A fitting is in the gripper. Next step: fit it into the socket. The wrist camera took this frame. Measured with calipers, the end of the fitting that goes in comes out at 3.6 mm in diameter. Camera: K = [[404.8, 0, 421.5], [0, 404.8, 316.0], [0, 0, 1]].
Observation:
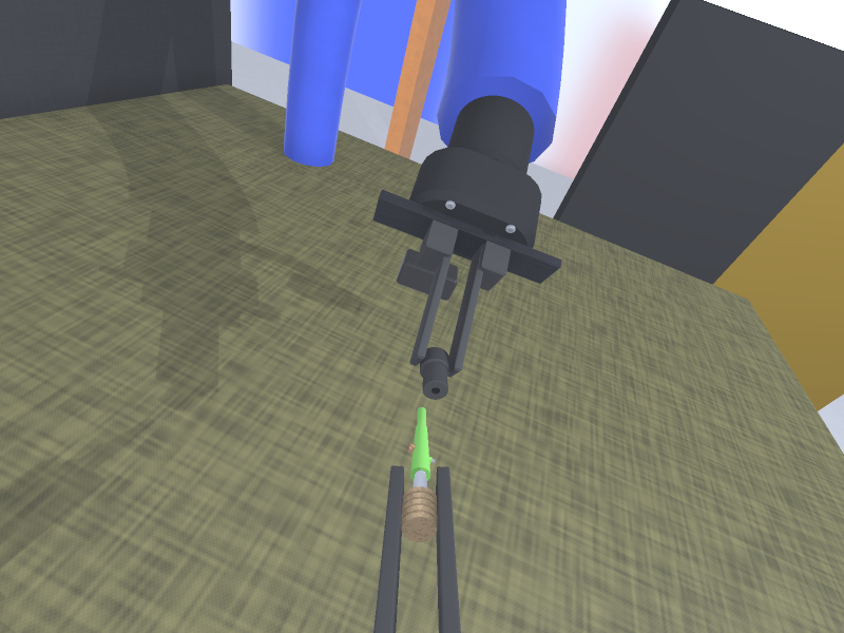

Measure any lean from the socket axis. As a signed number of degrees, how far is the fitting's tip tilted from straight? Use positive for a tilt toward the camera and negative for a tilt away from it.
-10°

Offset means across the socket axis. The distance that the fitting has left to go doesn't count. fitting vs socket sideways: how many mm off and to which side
6 mm, left

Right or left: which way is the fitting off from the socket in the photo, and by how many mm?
Left, 6 mm

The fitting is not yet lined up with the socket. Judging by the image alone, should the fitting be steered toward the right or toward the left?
Toward the right
